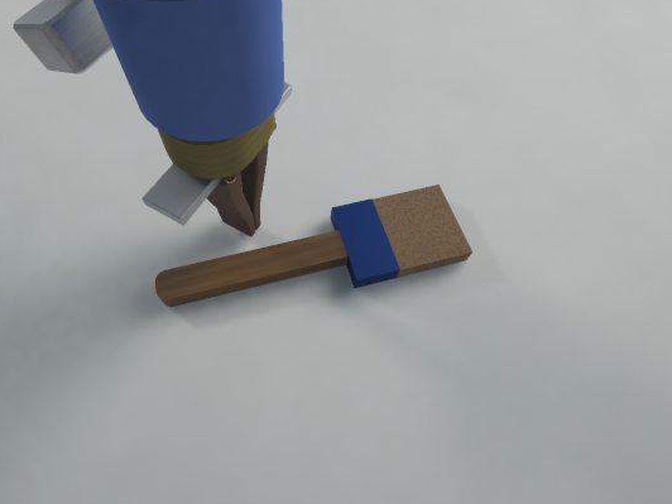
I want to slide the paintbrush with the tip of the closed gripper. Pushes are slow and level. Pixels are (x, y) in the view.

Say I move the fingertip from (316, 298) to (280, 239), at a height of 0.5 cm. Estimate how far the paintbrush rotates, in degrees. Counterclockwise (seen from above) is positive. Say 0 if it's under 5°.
-23
